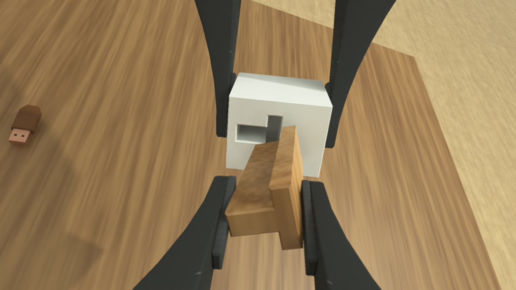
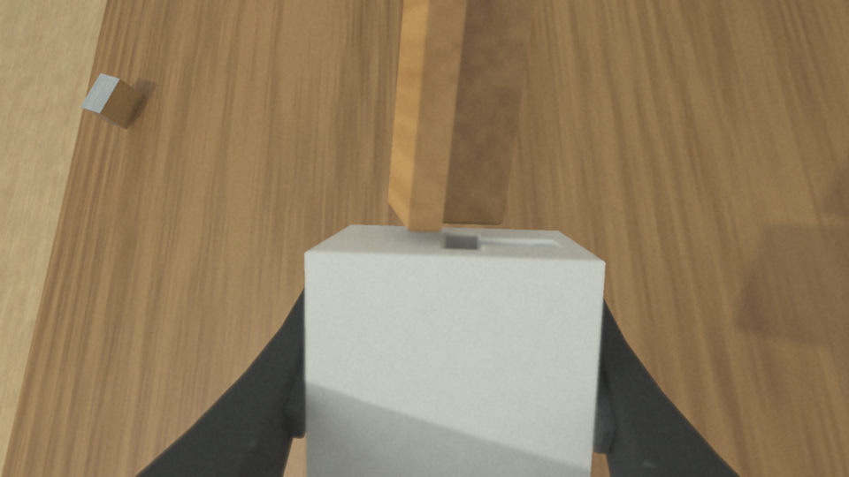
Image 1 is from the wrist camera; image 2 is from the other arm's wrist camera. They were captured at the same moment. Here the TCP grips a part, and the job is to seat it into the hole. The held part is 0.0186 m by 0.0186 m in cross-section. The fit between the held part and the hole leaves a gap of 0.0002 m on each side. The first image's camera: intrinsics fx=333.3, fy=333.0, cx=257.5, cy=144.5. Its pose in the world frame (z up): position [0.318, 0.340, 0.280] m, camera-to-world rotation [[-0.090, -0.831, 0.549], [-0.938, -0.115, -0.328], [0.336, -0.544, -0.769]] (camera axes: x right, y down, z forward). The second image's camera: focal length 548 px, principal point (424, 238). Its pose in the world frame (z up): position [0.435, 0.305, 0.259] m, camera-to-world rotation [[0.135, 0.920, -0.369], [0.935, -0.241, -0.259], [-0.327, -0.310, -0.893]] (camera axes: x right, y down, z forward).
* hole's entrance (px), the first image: (258, 135)
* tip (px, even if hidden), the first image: (278, 148)
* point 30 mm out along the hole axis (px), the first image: (253, 170)
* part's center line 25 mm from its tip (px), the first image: (273, 170)
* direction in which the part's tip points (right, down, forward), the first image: [0.13, -0.30, 0.95]
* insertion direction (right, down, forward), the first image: [0.06, -0.45, 0.89]
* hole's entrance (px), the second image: (499, 241)
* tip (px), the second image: (447, 219)
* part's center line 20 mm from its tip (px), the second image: (459, 105)
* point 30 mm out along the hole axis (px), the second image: (507, 62)
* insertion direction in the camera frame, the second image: [-0.02, 0.99, 0.14]
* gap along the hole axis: 3.2 mm
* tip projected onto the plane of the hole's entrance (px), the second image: (446, 236)
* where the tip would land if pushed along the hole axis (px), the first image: (278, 145)

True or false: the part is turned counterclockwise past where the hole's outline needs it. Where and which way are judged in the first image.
True

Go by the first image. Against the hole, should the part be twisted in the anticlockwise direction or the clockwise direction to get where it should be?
clockwise

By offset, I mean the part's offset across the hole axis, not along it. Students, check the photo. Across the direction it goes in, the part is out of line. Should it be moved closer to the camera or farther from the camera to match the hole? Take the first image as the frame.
Closer

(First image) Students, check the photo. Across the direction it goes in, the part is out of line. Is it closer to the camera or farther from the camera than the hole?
Farther

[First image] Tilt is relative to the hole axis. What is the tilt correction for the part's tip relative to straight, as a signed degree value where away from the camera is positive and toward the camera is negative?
-9°

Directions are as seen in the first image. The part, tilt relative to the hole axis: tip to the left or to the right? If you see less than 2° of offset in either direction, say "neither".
right

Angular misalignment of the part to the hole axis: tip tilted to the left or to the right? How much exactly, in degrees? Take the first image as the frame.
4° right
